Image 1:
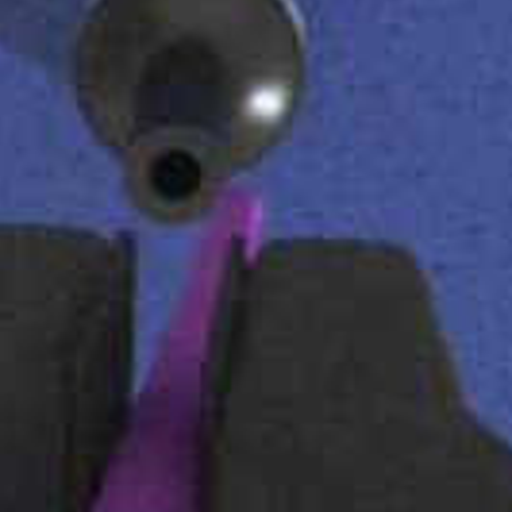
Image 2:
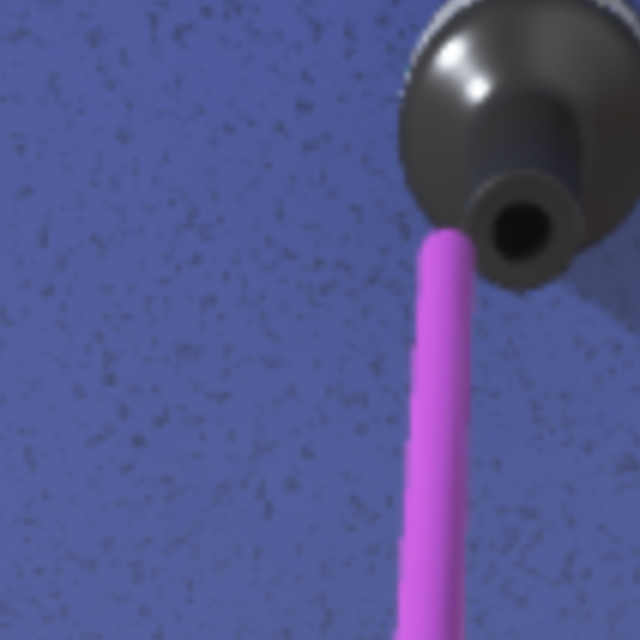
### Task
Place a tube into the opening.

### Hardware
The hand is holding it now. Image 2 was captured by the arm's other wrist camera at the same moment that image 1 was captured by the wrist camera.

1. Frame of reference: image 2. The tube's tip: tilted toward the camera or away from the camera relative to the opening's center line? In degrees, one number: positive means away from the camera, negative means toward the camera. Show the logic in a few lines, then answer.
If it were straight, the tube would be seen about 16° from end-on
It's seen about 27° from end-on
Its back end leans 27 - 16 = 11° away from the camera, so its tip points toward the camera
Answer: -11
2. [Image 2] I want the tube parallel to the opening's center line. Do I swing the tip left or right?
Right
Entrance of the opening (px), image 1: x=175, y=175
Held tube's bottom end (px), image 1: x=237, y=208
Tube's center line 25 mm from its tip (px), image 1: x=225, y=252
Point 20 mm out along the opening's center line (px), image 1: x=165, y=246
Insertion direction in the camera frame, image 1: [-0.08, -0.24, 0.97]
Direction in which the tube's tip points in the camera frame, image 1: [-0.05, -0.04, 1.00]
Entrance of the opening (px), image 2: x=522, y=232
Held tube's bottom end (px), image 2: x=447, y=254
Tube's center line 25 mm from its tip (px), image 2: x=440, y=407
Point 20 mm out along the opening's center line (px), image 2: x=517, y=300
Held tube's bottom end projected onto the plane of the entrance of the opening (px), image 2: x=452, y=227
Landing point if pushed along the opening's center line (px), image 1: x=238, y=179
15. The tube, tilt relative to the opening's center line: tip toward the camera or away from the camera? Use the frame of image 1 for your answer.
Away
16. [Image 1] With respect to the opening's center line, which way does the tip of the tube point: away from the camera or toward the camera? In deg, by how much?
11° away
